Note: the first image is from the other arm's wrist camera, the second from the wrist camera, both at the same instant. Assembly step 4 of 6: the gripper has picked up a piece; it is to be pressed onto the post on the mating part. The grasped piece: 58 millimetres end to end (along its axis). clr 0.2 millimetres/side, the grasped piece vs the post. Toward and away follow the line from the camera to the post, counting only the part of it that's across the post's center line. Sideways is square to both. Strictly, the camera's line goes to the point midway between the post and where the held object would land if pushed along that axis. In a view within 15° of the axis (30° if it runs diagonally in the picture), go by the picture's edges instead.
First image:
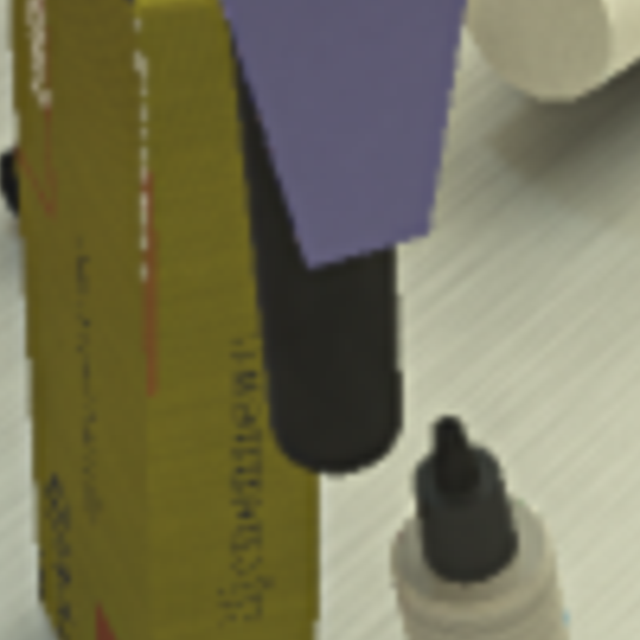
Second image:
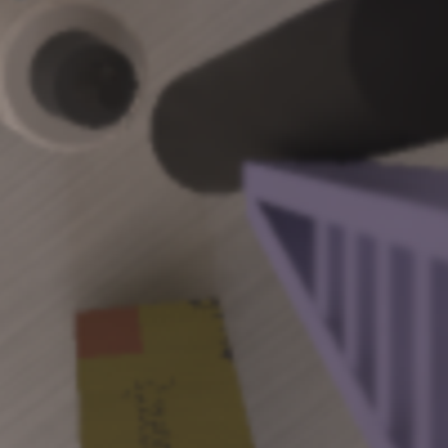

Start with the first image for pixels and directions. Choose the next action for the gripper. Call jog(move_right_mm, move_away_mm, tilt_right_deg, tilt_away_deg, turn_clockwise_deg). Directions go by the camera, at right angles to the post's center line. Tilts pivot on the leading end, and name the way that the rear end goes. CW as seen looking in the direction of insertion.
jog(7.8, -1.9, -5, 12, 0)
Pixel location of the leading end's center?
[336, 420]
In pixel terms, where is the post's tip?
[447, 426]
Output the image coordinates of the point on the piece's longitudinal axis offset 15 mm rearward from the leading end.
[328, 302]
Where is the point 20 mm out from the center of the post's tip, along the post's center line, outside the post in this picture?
[408, 227]
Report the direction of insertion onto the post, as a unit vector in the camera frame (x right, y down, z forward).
[0.14, 0.57, 0.81]
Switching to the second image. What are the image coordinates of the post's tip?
[112, 94]
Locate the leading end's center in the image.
[213, 130]
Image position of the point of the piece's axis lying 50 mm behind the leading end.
[398, 61]
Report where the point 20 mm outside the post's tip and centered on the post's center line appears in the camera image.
[180, 129]
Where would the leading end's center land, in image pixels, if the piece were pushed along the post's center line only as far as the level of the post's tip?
[209, 128]
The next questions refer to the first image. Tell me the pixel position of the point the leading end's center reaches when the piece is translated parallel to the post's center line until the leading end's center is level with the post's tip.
[338, 430]
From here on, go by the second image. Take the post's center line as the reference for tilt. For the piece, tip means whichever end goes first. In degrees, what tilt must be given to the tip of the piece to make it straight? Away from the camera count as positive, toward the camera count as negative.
-9°
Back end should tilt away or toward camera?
away
